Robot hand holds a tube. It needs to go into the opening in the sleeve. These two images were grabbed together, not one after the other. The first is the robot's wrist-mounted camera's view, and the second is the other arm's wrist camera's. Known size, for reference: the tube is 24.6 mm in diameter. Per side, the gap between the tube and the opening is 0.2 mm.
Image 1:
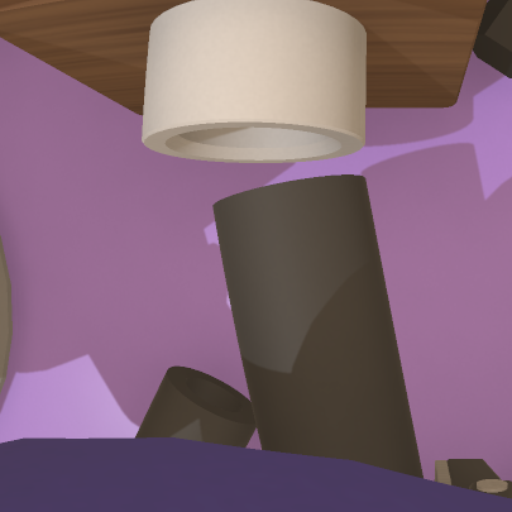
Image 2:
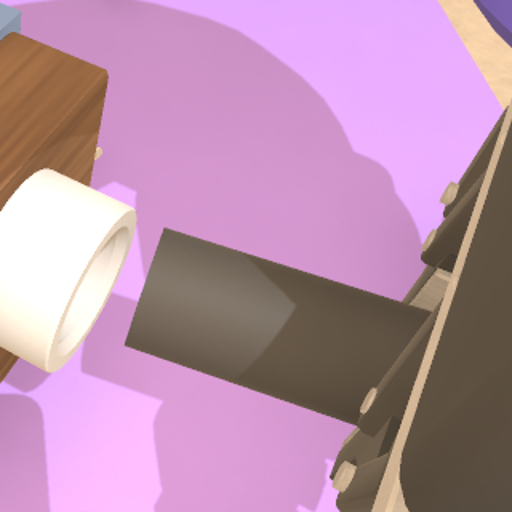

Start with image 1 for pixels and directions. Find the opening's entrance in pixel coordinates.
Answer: [253, 145]
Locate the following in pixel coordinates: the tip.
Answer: [289, 193]
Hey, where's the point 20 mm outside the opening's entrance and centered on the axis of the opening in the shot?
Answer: [251, 270]
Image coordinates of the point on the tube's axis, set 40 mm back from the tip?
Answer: [338, 439]
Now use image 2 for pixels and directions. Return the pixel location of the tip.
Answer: [144, 286]
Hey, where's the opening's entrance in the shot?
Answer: [93, 292]
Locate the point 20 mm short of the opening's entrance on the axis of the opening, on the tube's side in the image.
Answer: [186, 339]
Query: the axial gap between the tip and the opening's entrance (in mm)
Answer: 7.9 mm
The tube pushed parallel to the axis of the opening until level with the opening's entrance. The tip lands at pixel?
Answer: [109, 269]
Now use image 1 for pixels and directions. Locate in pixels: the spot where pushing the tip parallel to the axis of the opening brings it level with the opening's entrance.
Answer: [290, 144]
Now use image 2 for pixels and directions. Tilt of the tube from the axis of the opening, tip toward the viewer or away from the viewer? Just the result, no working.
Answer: toward
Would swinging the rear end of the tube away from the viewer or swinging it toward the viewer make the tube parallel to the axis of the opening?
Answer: toward
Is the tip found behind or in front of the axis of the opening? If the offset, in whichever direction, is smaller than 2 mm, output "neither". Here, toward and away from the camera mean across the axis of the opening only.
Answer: behind
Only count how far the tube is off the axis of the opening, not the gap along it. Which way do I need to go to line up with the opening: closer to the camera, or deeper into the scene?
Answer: Closer to the camera.
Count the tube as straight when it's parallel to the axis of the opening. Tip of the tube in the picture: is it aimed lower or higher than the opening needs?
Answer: lower
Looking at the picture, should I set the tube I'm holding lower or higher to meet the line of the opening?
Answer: lower
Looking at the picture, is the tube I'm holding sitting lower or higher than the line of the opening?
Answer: higher
